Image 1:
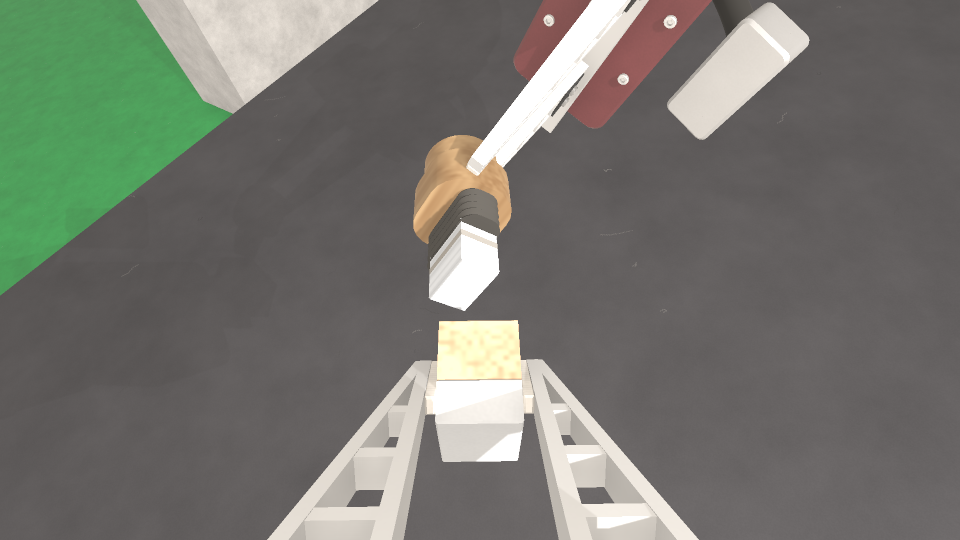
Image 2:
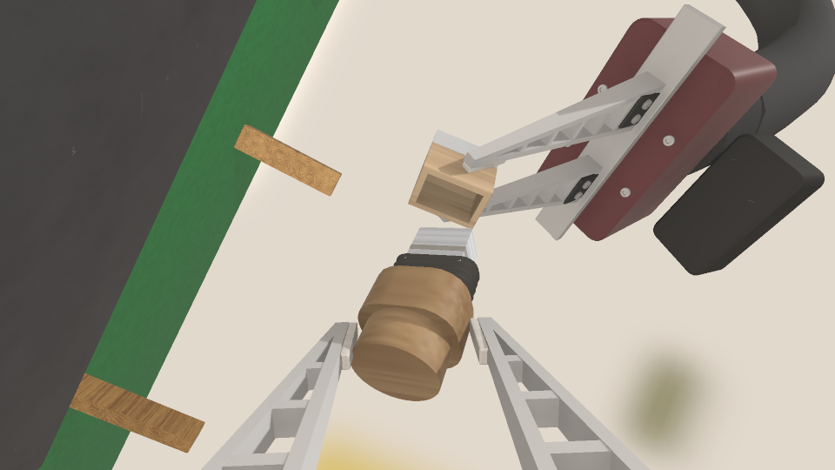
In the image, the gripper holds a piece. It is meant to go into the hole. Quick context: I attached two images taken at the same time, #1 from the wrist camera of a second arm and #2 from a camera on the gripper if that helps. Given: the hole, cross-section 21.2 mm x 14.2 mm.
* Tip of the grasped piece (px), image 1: [463, 287]
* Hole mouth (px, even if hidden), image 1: [478, 346]
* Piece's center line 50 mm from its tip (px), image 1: [461, 174]
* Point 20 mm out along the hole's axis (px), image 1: [478, 284]
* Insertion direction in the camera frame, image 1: [0.01, 0.80, -0.60]
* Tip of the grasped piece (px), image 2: [449, 240]
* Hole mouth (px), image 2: [448, 199]
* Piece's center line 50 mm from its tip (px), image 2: [399, 359]
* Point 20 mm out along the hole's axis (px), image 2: [438, 235]
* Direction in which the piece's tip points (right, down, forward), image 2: [0.31, -0.63, 0.71]
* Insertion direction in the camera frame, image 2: [0.22, -0.65, 0.72]
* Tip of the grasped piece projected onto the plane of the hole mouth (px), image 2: [456, 211]
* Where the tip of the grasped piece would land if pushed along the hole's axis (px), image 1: [462, 337]
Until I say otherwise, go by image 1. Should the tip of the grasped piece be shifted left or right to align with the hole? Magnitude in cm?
Right, 0.41 cm
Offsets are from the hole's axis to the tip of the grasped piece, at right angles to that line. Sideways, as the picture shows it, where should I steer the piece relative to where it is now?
Further right
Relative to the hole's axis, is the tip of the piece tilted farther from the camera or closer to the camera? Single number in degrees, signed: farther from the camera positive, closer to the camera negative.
-5
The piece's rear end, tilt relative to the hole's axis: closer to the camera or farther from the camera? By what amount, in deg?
Farther, 5°
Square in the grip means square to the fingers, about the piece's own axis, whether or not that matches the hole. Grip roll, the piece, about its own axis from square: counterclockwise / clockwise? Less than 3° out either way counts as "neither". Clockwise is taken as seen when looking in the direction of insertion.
Counterclockwise
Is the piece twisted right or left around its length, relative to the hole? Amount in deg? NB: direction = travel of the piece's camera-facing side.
Right, 32°
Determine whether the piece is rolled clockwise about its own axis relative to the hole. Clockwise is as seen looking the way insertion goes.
No
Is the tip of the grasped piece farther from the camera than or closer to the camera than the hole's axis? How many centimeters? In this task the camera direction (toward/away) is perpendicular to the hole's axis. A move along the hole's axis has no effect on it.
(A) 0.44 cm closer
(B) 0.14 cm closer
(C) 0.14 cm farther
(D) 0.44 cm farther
A
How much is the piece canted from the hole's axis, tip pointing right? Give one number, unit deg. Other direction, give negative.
1
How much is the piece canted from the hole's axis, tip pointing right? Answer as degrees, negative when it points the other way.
1
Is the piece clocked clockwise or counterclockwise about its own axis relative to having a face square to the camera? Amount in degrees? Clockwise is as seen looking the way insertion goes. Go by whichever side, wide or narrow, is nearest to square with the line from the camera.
Counterclockwise, 31°
